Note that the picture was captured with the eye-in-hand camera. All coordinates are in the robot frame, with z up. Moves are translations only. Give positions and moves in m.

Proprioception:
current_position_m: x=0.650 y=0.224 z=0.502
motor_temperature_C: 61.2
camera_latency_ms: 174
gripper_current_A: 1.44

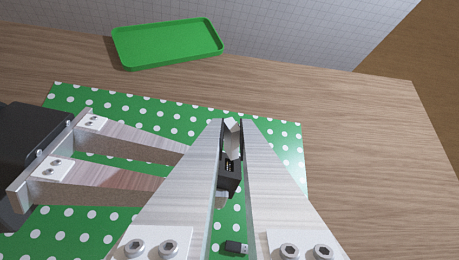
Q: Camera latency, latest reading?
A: 174 ms
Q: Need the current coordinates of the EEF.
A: x=0.650 y=0.224 z=0.502
